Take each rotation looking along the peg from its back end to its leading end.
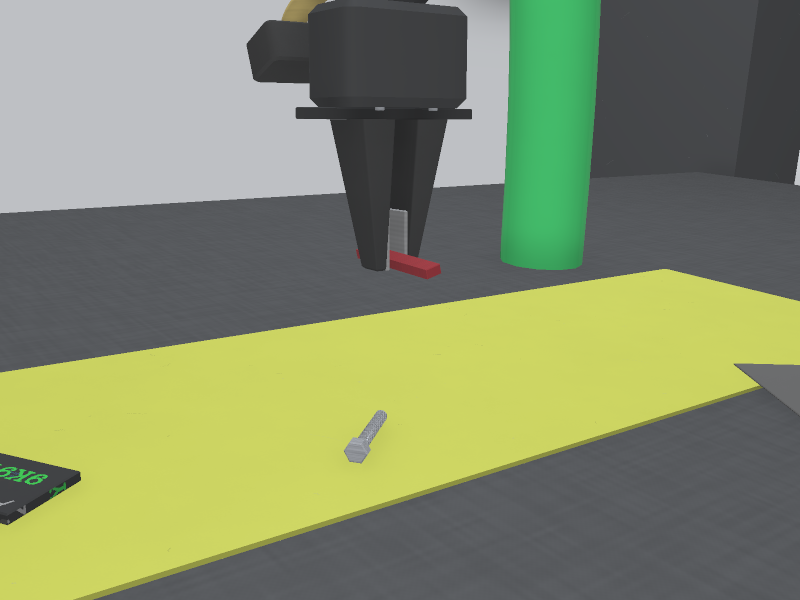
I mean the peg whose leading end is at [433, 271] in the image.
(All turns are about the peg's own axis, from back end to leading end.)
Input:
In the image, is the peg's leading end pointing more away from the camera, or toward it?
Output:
toward
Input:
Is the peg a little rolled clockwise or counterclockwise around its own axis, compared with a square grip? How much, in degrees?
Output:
clockwise, 14°
